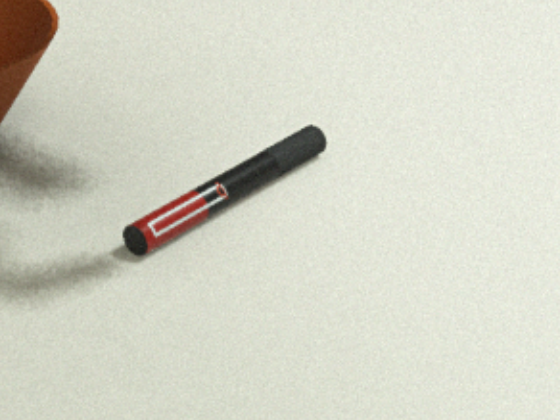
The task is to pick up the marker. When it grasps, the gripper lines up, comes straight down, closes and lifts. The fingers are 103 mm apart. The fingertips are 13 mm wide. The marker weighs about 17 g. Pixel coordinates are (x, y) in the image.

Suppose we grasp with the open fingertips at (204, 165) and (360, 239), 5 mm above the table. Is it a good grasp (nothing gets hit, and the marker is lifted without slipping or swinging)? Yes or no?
Yes
